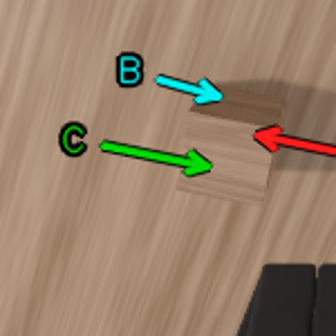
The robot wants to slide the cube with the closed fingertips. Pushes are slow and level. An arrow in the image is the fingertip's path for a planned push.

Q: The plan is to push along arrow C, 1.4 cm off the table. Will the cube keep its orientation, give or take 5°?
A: No
